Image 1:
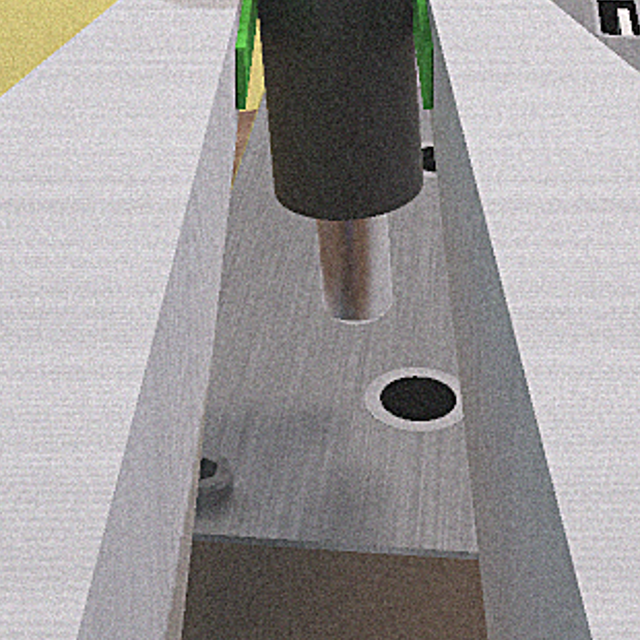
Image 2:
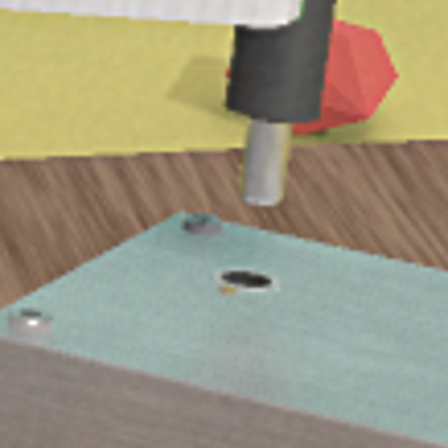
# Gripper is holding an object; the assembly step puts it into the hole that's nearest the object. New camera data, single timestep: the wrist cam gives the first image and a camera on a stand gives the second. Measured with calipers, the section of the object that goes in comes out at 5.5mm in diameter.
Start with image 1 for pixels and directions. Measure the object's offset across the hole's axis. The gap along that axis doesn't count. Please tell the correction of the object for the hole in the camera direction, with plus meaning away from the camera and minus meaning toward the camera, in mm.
+1.0 mm
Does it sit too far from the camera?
No.
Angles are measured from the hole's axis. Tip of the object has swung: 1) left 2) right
2
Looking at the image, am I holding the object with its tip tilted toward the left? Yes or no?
No
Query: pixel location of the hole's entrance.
(418, 398)
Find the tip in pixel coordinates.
(358, 311)
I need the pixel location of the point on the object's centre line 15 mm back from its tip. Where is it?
(345, 136)
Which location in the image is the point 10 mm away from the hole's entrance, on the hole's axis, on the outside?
(420, 288)
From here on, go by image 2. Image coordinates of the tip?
(259, 201)
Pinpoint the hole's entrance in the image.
(246, 279)
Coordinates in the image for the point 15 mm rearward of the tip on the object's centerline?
(276, 78)
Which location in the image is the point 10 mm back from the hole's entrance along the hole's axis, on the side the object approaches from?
(255, 199)
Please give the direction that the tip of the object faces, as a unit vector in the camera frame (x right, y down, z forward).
[-0.12, 0.96, 0.24]
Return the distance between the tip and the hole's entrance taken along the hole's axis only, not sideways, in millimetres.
8.4
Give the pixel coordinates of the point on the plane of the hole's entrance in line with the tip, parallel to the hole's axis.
(251, 268)
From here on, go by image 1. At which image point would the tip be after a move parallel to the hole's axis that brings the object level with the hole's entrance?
(358, 404)
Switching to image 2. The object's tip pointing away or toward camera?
toward
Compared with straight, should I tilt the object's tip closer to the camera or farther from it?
Farther from the camera.
